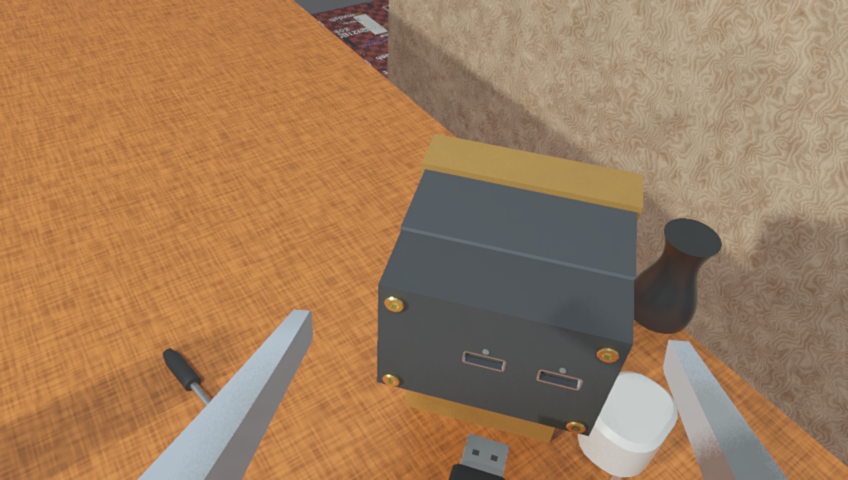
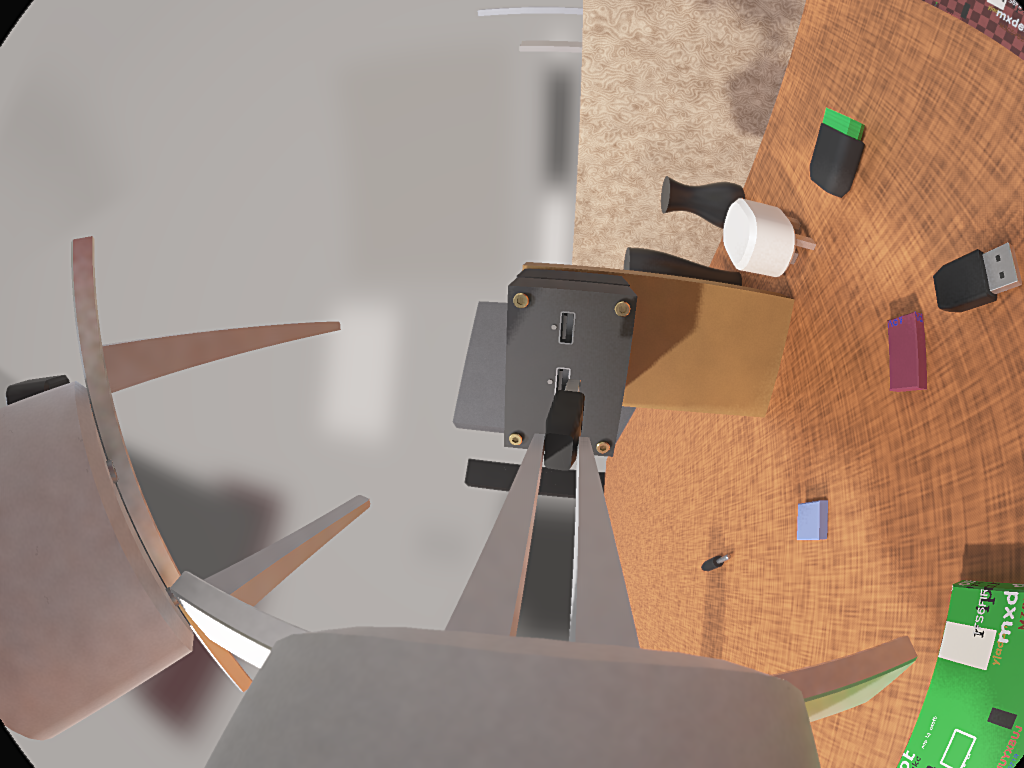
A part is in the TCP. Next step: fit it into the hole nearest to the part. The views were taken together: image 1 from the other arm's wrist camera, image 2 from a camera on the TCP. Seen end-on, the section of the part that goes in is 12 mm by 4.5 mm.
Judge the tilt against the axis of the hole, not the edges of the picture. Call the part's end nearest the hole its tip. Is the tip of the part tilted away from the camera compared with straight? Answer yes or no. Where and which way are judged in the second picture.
no
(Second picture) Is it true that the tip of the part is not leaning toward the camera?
No
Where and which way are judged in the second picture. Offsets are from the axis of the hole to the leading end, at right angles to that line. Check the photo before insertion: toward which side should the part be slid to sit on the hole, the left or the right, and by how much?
The left, 4.4 mm
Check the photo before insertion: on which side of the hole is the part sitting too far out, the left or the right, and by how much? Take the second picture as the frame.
The right, 4.4 mm
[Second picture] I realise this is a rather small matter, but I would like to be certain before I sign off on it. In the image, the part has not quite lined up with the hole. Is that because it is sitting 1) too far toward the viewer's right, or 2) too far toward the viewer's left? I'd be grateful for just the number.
1
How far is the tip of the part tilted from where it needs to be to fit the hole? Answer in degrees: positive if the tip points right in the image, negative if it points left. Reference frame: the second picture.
+5.9°
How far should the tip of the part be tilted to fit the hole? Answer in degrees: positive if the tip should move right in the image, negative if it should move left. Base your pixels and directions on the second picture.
-5.9°
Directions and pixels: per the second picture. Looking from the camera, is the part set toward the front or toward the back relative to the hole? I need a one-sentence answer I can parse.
It is set toward the front.
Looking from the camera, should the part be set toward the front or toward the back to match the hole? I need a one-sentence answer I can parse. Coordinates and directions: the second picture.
It should be set toward the back.
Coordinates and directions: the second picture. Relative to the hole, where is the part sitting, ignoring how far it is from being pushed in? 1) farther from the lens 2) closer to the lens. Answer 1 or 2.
2
